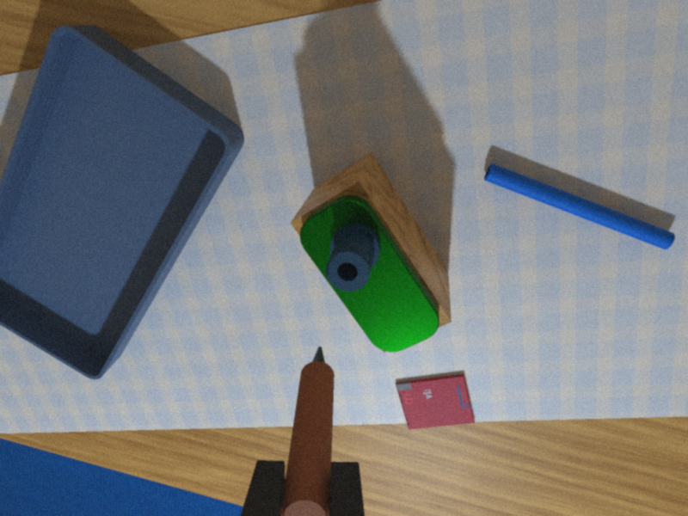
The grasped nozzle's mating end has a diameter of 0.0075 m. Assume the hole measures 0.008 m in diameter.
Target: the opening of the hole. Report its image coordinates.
(347, 271)
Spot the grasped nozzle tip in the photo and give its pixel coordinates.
(319, 347)
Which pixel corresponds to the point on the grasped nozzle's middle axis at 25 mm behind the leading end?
(316, 382)
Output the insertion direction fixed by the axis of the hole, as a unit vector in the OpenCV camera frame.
[0.15, -0.42, 0.89]
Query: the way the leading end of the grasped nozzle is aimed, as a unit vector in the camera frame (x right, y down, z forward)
[0.00, -0.34, 0.94]
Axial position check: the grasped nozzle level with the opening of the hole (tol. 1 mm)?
no
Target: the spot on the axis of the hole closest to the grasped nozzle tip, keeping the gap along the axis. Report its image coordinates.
(344, 281)
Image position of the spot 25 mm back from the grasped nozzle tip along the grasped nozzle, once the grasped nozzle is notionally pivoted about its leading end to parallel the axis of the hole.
(306, 387)
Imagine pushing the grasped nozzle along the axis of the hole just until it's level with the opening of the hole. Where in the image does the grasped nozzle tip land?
(323, 336)
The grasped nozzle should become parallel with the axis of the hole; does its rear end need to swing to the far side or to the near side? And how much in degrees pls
8 degrees to the far side
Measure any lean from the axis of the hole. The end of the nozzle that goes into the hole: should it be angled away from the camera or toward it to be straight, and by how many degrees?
Toward the camera, 8°
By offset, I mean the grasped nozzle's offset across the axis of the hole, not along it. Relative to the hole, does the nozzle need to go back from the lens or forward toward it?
Forward toward the lens, 32.4 mm.
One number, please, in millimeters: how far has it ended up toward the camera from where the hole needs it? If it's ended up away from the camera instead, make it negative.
-32.4 mm
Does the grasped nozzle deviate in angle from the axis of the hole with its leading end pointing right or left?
left
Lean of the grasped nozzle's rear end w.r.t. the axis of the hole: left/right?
right
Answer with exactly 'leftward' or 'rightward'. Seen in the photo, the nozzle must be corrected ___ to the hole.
rightward
